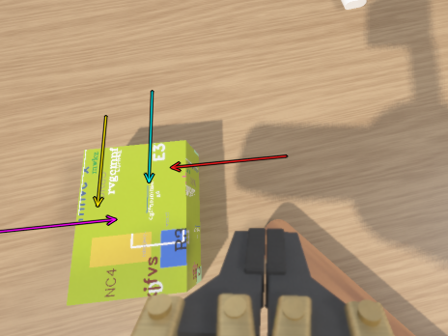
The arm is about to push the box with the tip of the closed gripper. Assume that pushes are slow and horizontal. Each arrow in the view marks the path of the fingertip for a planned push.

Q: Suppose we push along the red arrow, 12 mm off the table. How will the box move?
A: It slides, and turns counterclockwise by about 25° (seen from above).

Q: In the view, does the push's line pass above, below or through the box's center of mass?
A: Above it

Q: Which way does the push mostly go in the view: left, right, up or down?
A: left

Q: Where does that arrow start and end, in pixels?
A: From (286, 156) to (171, 167)
